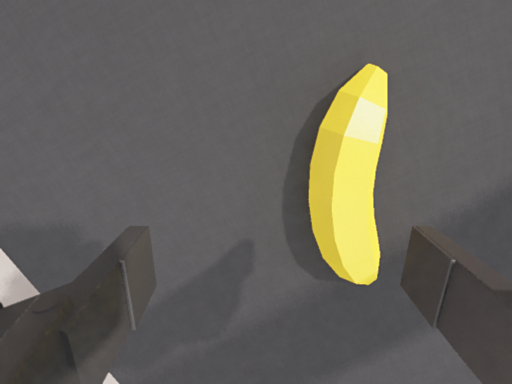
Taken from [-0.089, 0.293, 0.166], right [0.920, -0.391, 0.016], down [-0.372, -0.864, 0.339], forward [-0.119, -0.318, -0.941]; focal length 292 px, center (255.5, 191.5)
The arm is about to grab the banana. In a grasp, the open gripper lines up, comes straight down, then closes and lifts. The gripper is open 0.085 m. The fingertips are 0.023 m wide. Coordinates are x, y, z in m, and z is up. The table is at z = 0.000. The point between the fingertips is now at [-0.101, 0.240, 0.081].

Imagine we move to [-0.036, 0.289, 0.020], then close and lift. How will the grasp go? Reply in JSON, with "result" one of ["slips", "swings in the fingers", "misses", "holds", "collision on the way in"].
{"result": "misses"}

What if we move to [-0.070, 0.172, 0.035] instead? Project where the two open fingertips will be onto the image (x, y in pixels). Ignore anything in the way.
[292, 289] and [447, 289]

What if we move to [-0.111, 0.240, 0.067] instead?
[140, 246] and [362, 246]

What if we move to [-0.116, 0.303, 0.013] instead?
[106, 89] and [279, 91]

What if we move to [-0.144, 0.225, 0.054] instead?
[105, 284] and [292, 283]

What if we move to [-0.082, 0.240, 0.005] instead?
[225, 172] and [373, 172]

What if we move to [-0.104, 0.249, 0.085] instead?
[127, 242] and [396, 242]

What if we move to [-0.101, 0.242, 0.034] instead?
[181, 200] and [356, 201]

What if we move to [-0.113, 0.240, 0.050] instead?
[150, 228] and [343, 228]
